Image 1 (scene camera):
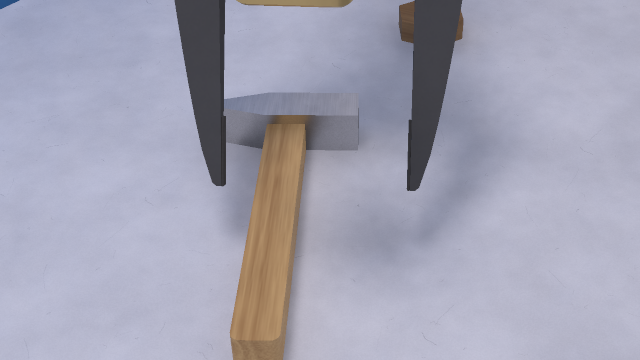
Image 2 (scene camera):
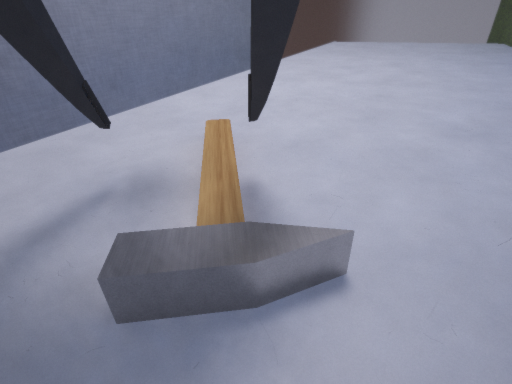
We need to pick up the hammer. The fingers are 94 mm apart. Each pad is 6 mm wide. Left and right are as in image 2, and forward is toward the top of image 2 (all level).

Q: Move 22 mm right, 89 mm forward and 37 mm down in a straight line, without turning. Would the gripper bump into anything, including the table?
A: No
